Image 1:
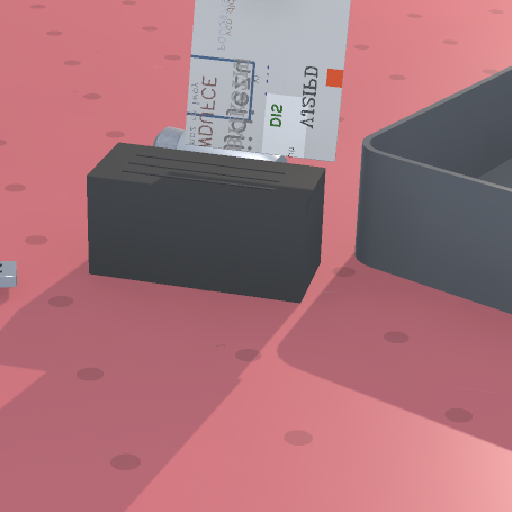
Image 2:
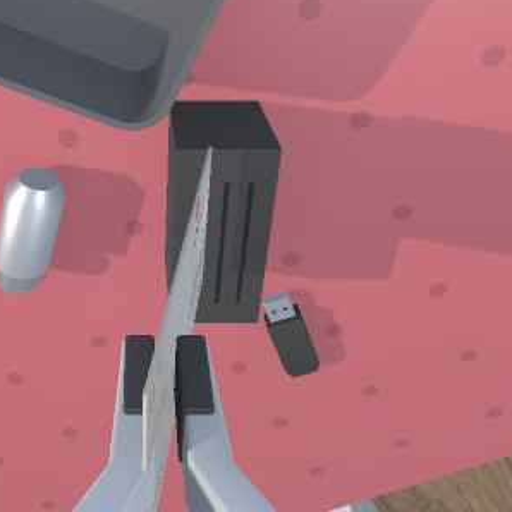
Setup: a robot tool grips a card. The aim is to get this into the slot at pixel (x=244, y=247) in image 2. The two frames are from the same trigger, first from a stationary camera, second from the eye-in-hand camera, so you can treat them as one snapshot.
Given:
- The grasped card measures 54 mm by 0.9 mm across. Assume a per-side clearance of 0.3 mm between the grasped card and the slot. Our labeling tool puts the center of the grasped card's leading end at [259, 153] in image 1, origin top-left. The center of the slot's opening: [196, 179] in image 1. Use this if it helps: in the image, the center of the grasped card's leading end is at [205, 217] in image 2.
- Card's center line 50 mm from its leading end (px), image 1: [271, 7]
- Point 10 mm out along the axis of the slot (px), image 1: [197, 152]
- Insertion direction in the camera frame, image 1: [-0.05, 0.88, 0.46]
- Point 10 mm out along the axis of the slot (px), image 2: [249, 267]
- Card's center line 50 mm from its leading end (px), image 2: [178, 338]
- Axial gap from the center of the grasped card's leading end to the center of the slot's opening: 6.4 mm
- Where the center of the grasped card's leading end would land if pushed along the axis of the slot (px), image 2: [203, 206]
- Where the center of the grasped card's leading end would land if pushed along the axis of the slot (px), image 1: [258, 170]

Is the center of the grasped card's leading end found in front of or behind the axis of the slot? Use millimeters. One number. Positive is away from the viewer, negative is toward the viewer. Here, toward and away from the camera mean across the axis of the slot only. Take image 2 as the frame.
-21.4

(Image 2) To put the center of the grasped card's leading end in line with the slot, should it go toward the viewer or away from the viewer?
Away

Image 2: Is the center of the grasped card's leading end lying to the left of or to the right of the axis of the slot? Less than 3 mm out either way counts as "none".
Left

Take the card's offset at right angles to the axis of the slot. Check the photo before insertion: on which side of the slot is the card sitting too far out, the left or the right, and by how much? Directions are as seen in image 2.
The left, 10.4 mm

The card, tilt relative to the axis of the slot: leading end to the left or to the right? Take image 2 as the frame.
Right

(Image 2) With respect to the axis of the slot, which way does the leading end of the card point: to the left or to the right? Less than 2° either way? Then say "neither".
Right
